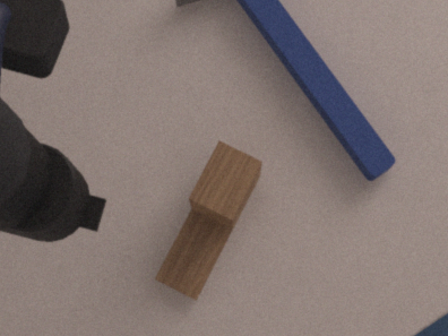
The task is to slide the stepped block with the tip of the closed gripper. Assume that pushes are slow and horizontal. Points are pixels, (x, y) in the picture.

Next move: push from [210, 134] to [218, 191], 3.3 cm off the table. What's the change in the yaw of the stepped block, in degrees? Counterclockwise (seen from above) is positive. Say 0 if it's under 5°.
-8
